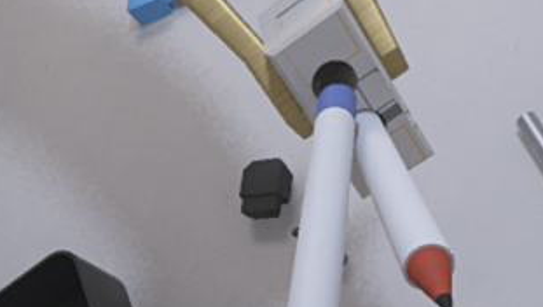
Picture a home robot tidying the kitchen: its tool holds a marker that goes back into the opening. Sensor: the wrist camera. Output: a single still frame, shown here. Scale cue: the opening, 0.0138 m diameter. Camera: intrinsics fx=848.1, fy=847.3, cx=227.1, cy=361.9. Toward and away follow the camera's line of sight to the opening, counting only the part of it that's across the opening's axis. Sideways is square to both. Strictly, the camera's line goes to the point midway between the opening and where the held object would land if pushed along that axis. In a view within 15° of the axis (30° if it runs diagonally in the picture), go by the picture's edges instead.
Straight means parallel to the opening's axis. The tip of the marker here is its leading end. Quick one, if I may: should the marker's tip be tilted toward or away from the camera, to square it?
Away
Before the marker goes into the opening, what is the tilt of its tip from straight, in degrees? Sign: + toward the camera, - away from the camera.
+7°
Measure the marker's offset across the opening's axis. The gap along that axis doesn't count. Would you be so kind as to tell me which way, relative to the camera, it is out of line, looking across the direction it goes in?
Away from the camera
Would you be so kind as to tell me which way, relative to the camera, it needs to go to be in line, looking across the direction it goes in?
Toward the camera
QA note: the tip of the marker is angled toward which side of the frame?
Right
